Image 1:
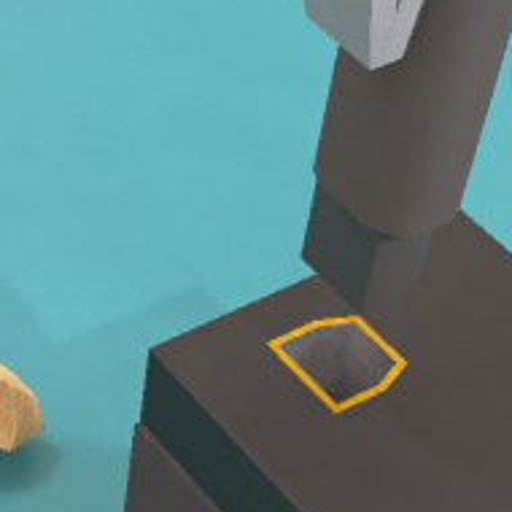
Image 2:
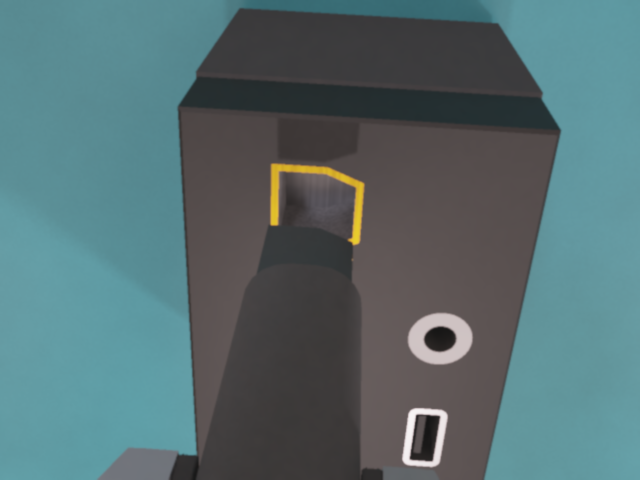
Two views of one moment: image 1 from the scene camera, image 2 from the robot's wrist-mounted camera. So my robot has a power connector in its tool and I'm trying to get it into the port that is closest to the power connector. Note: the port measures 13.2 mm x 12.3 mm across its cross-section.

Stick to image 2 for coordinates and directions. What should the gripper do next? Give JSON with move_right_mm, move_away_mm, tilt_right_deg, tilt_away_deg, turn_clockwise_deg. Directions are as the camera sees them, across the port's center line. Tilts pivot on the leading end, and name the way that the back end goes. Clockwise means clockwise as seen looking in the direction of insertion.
{"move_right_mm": -0.1, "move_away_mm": -0.1, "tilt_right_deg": 0, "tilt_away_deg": 0, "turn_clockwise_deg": 0}
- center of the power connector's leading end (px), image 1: (364, 271)
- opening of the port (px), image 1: (341, 358)
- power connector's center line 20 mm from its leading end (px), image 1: (393, 152)
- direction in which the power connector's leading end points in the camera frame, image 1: [-0.02, 0.63, 0.77]
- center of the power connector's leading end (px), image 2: (309, 265)
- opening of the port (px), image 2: (316, 210)
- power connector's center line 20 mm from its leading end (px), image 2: (298, 355)
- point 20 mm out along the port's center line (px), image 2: (307, 278)
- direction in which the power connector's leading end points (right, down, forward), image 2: [0.05, -0.50, 0.87]
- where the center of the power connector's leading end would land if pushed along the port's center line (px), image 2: (316, 211)
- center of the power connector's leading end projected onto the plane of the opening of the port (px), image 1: (342, 358)
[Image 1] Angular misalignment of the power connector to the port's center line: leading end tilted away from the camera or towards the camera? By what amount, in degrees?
0°
